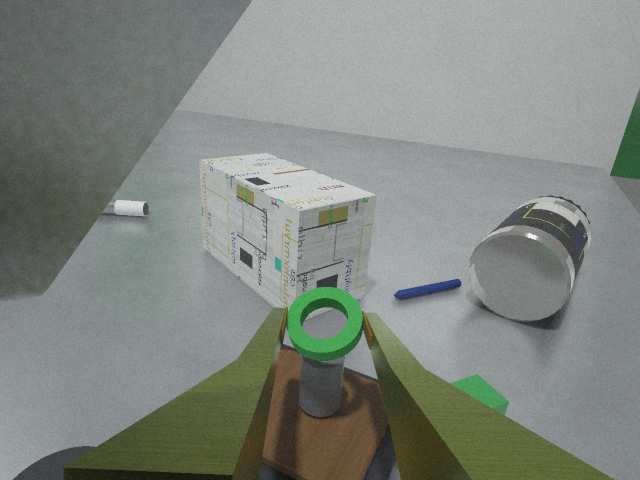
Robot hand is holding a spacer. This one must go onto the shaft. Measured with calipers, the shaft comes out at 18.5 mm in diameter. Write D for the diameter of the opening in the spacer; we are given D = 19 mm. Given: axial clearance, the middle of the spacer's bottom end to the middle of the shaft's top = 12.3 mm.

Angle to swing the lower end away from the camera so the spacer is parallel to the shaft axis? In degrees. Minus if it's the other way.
-24
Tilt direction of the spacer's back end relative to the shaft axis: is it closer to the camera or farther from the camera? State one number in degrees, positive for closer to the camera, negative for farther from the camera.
24
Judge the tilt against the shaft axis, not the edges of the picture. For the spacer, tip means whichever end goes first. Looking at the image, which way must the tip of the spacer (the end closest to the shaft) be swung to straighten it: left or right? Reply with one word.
left
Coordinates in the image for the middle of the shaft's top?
(323, 350)
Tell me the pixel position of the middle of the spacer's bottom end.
(325, 326)
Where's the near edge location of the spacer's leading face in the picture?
(325, 361)
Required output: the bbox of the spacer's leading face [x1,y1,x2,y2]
[288, 296, 363, 361]
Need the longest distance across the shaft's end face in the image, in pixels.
34 px
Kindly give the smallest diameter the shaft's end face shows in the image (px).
22 px
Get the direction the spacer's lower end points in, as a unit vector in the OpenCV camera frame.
[0.11, 0.68, 0.72]
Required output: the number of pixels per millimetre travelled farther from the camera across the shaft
1.5
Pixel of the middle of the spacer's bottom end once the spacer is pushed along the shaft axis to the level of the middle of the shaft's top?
(323, 351)
